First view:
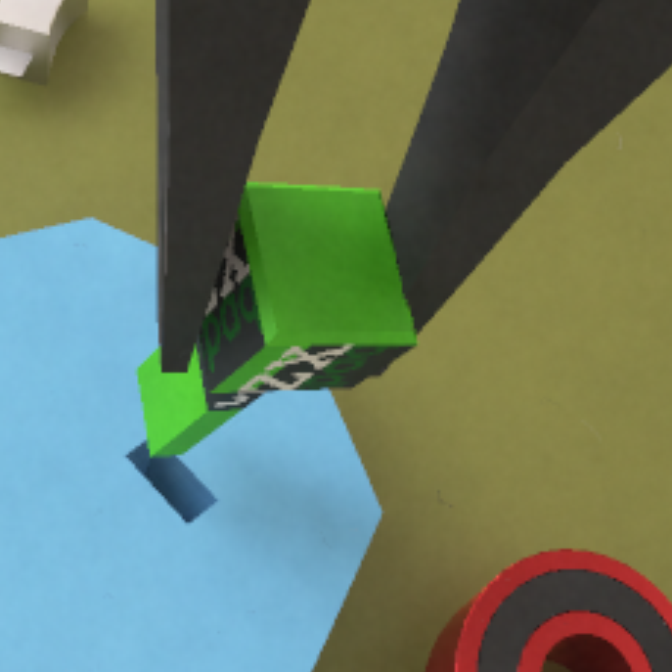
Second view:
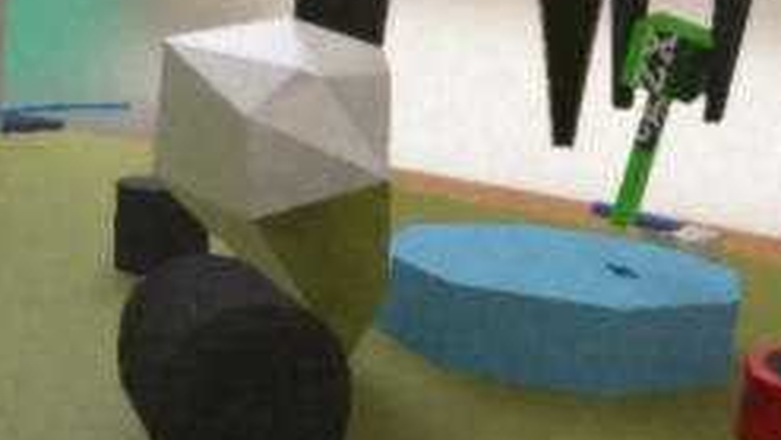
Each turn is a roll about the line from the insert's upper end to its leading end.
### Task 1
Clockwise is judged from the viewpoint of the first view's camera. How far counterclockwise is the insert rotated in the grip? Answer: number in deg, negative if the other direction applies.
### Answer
7
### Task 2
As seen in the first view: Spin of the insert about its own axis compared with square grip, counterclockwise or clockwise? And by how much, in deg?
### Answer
7° counterclockwise
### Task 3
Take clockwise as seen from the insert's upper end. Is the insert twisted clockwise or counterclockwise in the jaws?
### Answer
Counterclockwise
